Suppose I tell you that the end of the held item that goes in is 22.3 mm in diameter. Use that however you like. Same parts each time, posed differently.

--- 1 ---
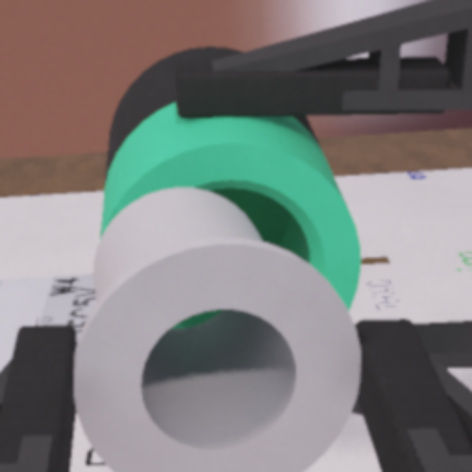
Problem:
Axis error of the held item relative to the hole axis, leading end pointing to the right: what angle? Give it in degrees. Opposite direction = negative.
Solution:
-6
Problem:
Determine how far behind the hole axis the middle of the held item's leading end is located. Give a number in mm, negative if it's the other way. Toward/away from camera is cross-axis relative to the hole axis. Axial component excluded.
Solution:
-4.3
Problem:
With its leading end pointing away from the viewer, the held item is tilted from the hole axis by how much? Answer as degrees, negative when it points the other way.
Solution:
2
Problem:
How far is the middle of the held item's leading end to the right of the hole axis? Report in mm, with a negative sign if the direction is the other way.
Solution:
-6.6
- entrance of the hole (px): (229, 270)
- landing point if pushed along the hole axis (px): (177, 247)
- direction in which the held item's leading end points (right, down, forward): [-0.11, -0.41, 0.90]

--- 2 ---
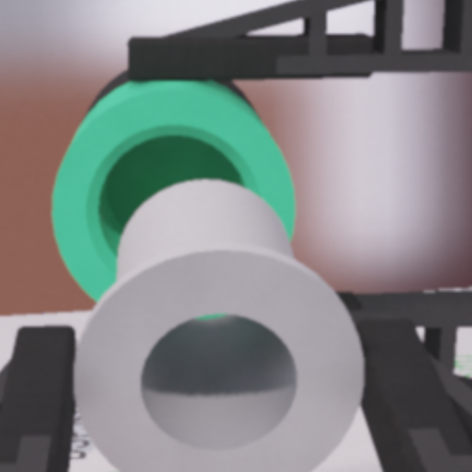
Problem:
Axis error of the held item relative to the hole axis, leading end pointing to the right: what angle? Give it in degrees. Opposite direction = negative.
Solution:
-1
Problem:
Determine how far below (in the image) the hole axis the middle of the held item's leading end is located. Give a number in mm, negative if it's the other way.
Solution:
1.3
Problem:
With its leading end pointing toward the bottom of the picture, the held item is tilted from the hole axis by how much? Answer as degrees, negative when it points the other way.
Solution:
-9
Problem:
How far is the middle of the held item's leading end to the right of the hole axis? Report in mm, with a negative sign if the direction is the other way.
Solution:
3.7
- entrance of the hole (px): (173, 213)
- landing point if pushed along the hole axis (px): (198, 221)
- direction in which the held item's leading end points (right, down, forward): [-0.01, -0.46, 0.89]
